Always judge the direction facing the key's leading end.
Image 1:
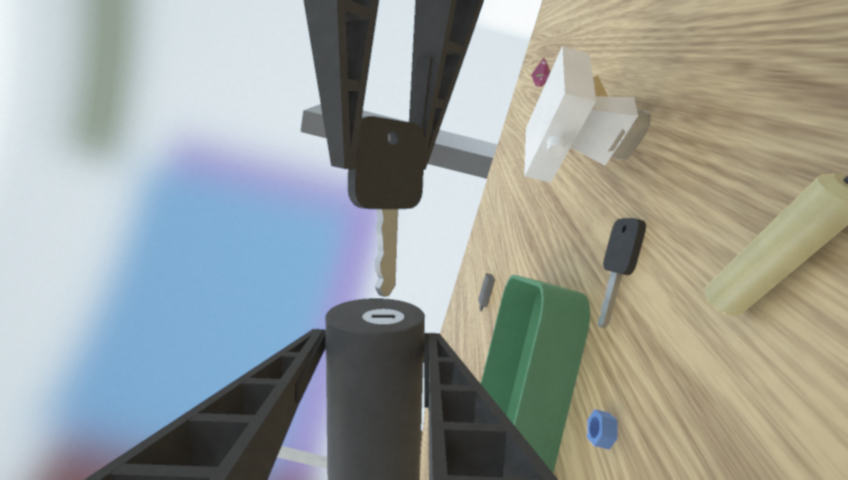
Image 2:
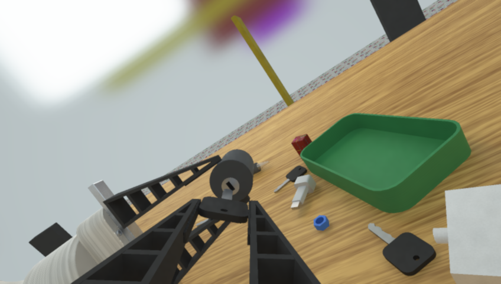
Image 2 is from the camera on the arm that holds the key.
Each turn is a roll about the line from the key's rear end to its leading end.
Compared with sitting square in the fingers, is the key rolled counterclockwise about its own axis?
yes
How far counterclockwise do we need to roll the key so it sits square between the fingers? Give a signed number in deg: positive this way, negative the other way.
-9
